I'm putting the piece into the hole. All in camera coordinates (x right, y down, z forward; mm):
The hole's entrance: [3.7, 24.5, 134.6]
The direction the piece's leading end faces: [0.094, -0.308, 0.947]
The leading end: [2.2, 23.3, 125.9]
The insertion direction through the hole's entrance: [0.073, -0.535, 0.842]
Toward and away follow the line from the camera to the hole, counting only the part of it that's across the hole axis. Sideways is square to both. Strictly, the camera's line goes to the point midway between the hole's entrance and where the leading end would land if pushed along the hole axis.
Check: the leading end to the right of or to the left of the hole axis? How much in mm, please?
1 mm left
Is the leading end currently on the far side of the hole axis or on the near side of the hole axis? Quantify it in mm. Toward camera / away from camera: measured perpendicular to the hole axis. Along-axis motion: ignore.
6 mm to the near side
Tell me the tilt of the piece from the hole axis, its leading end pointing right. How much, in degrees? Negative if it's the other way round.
2
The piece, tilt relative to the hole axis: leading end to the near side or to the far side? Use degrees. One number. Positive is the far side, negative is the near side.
14
